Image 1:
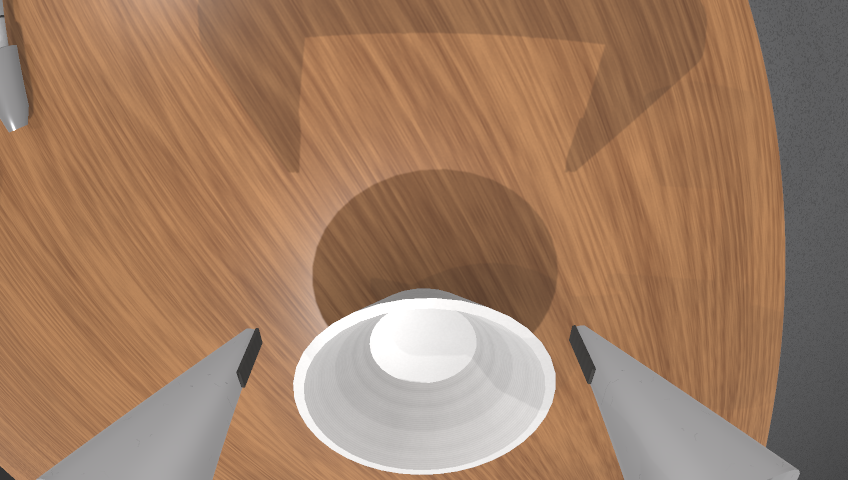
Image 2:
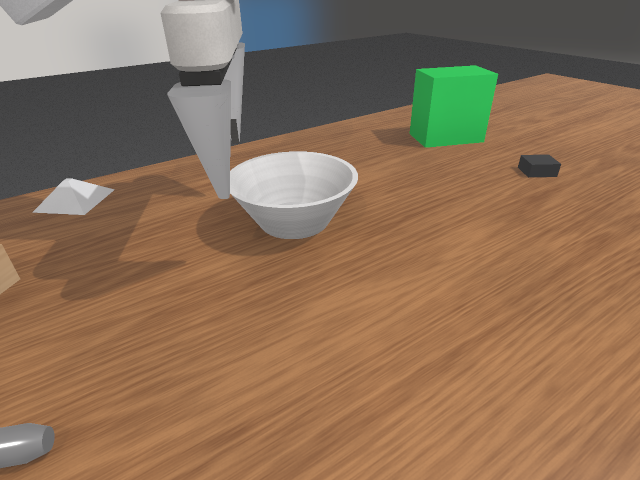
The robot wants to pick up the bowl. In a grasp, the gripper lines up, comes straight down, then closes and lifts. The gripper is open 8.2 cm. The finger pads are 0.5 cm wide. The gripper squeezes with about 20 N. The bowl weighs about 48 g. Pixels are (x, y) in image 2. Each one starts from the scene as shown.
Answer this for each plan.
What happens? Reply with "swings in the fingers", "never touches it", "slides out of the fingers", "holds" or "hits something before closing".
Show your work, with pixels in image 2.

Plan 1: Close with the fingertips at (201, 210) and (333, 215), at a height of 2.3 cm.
Way in: a finger hits the bowl at (334, 197).
Answer: hits something before closing

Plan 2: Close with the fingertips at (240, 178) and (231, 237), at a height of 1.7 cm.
Way in: clear.
The fingers overlap it by 1.7 cm from their tips.
They meet a corner or a slope.
That's too steep for friction to hold.
Answer: slides out of the fingers
